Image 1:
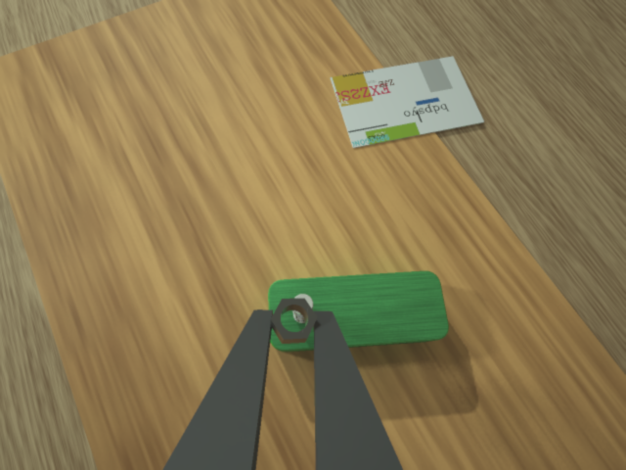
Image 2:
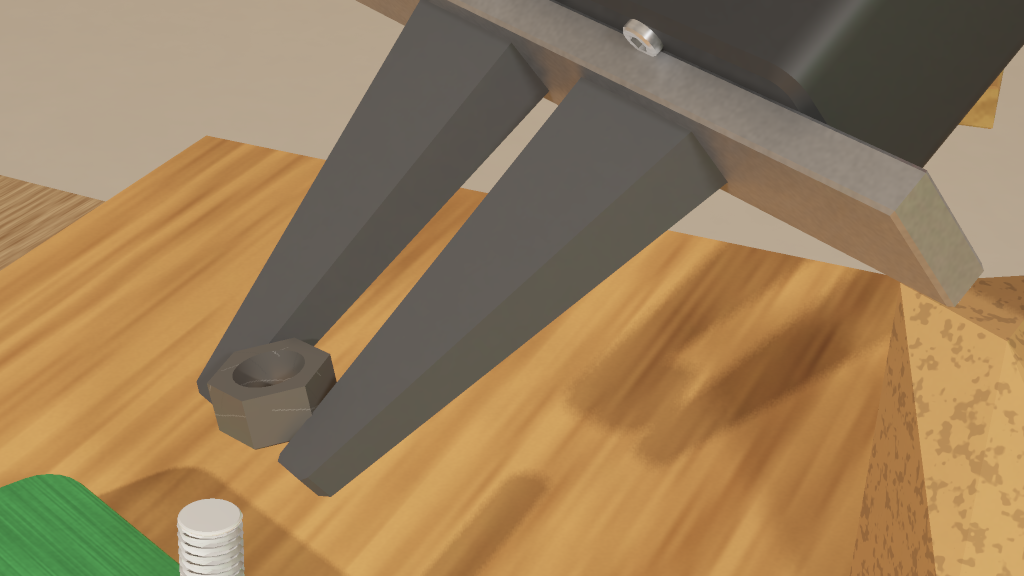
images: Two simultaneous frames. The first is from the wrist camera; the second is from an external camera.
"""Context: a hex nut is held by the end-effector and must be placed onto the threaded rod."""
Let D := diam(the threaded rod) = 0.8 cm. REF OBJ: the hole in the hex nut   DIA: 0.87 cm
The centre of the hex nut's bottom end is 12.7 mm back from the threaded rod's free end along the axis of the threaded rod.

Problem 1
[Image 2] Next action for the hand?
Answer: Tilt the hex nut's tail end 11 deg to the right, pivoting on its bottom. Shift the hex nut 9 mm to the left and 1 mm toward the viewer. Then guide it straight on.
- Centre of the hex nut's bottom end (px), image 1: (292, 323)
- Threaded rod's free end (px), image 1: (302, 304)
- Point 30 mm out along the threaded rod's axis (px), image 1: (303, 288)
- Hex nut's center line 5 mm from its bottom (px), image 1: (293, 319)
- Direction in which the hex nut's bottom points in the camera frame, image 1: [-0.15, 0.47, 0.87]
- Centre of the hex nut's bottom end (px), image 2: (281, 417)
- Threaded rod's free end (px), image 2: (209, 515)
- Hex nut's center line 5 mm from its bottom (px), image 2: (272, 381)
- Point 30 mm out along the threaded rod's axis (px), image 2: (199, 294)
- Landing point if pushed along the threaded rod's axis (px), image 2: (283, 507)
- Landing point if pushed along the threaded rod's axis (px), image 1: (292, 327)
